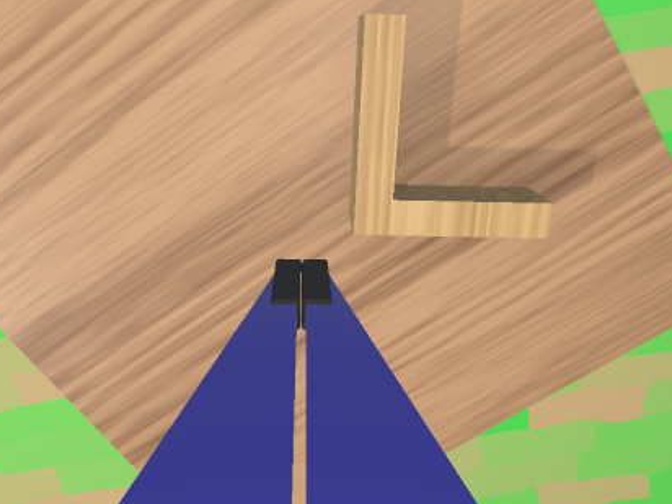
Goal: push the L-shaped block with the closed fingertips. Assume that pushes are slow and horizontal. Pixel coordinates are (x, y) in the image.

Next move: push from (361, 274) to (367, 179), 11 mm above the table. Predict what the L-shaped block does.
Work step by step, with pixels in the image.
In the image, it goes mostly up.
The center of mass is at (413, 163).
The push's line passes left of the center of mass.
Pushing up, left of the center of mass, turns it clockwise.
Answer: It slides, and turns clockwise by about 15° (seen from above).
